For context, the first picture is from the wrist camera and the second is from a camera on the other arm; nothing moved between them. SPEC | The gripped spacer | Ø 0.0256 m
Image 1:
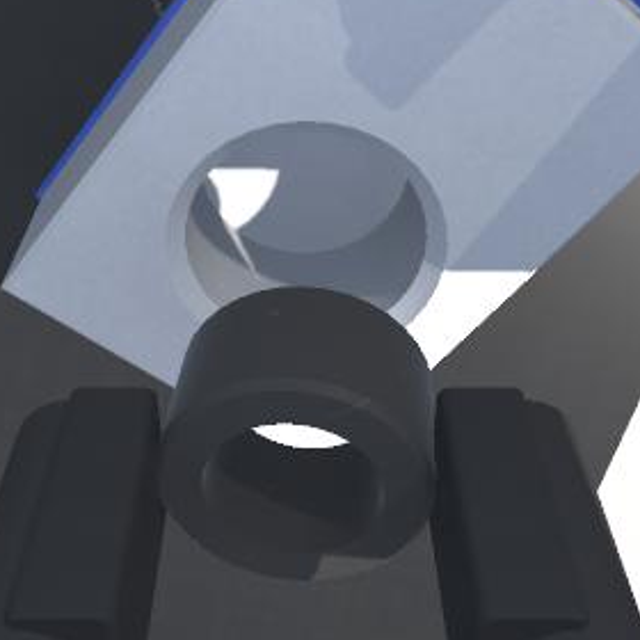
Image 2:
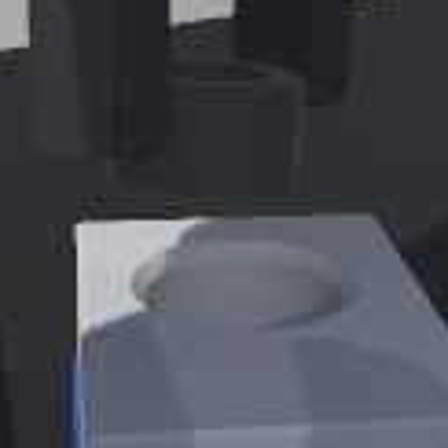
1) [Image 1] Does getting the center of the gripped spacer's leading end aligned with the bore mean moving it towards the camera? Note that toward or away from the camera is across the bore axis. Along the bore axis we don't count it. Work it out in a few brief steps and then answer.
Image 1: leading end at (306, 389), bore at (306, 251)
Image 2: leading end at (203, 173), bore at (244, 281)
Let g be the gap along the axis, d the offset away from image 1's camera, and s the offset to the right in image 1
s ≈ -0.2 mm
In image 1 it looks 14.0 mm out along the axis: 0.52 g + 0.85 d = 14.0
In image 2 it looks 14.4 mm out along the axis: 0.92 g + 0.27 d - 0.29 s = 14.4
Solving: g = 13.1 mm, d = 8.5 mm
=> yes
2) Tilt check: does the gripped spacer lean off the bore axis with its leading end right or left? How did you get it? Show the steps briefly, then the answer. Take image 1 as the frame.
Leading end at (306, 389)
10 mm back along its center line: (296, 459)
If it were straight, that would be at (306, 458)
The difference has a component of 10.2 px left
At about 10.72 px/mm, that's 10.2 / 10.72 = 1.0 mm
Its tail end leans asin(1.0 / 10) = 6° that way, so its leading end points right
=> right
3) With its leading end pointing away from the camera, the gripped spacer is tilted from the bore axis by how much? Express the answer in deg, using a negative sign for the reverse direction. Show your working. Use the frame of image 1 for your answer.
Leading end at (306, 389)
10 mm back along its center line: (296, 459)
If it were straight, that would be at (306, 458)
The difference has a component of 2.2 px away from the camera
At about 7.97 px/mm, that's 2.2 / 7.97 = 0.3 mm
Its tail end leans asin(0.3 / 10) = 2° that way, so its leading end points towards the camera
=> -2
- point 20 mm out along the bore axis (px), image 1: (307, 365)
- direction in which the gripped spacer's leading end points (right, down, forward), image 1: [0.09, -0.55, 0.83]
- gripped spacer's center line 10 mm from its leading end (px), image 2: (207, 100)
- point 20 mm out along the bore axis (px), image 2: (248, 138)
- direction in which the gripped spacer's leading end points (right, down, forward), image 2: [-0.07, 0.98, 0.20]
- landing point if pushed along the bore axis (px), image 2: (201, 264)
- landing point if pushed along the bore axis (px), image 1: (305, 314)
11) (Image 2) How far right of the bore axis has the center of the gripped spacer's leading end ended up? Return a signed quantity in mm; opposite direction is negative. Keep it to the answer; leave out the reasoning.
-5.9
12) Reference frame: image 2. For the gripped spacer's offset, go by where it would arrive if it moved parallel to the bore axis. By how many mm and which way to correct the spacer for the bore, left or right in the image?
5.9 mm right
